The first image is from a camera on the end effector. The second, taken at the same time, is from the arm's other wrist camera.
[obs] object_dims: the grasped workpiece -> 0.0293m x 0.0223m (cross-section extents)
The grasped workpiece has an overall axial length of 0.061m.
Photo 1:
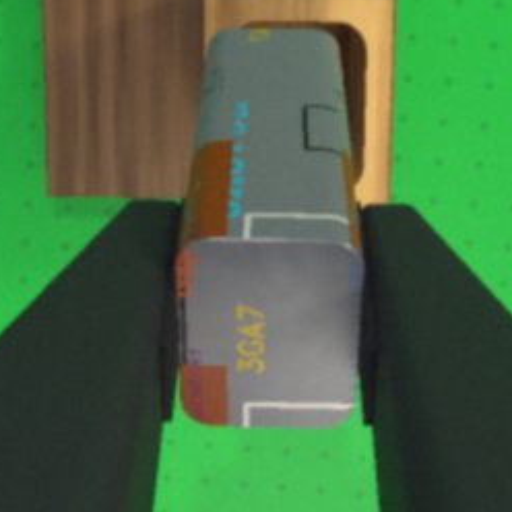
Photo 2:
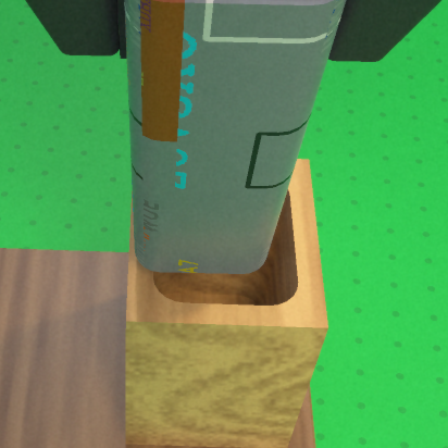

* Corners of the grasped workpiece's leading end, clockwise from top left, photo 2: (138, 117), (265, 120), (267, 275), (133, 272)
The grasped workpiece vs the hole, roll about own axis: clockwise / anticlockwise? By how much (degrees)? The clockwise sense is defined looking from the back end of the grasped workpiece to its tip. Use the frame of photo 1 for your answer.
0°
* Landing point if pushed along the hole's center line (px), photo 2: (198, 225)
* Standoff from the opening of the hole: 7 mm
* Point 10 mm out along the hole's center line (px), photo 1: (299, 120)
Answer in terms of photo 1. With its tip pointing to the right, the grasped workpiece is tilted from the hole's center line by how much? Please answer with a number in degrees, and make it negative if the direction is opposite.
1
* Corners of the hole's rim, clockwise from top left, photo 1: (228, 20), (368, 21), (363, 194), (227, 193)
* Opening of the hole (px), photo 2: (224, 234)
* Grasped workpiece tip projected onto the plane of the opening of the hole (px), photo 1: (271, 98)
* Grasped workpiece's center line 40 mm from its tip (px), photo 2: (220, 28)
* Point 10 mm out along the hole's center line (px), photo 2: (230, 191)
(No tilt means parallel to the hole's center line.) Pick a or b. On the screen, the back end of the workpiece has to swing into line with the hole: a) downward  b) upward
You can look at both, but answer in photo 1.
b
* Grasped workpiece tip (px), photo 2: (201, 194)
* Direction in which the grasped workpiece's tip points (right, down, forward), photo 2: [0.00, 0.25, 0.97]
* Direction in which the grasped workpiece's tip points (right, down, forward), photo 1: [0.02, -0.45, 0.89]
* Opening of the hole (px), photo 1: (296, 108)
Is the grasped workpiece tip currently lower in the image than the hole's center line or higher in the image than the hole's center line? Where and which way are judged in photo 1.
Higher
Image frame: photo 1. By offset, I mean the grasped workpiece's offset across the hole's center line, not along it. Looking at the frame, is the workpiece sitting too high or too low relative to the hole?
Too high
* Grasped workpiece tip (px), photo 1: (272, 105)
